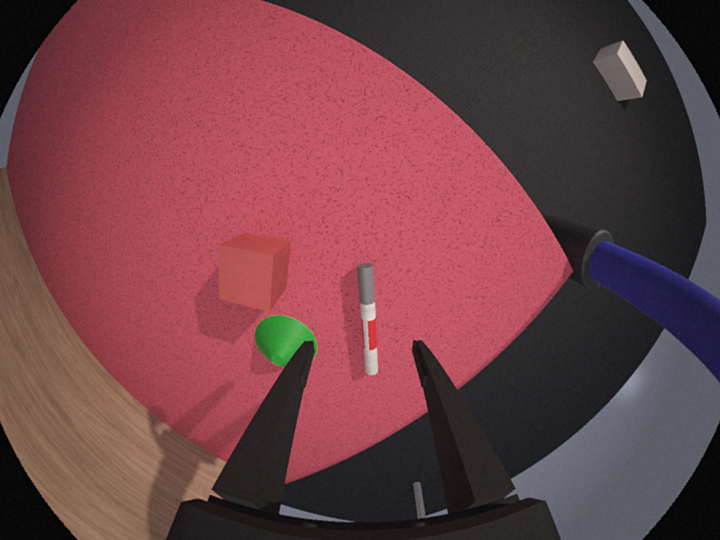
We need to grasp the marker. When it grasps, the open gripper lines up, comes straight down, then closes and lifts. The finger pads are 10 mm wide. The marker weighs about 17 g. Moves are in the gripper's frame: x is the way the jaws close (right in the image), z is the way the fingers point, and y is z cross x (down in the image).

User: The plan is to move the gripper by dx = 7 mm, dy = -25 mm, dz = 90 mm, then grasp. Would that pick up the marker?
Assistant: Yes.

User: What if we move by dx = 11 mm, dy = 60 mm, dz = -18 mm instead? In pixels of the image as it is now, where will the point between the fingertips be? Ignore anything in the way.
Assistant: (376, 415)

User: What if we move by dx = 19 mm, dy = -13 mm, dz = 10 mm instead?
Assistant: (389, 323)

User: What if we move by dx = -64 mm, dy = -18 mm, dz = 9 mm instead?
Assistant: (277, 318)

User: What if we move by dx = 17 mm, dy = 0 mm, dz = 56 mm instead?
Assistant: (381, 309)

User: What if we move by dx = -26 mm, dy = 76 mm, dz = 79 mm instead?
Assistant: (341, 356)

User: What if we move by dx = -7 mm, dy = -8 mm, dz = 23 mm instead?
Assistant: (353, 320)

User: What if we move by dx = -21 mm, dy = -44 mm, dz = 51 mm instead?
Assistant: (337, 266)

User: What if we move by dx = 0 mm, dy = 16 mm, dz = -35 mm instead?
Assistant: (363, 397)
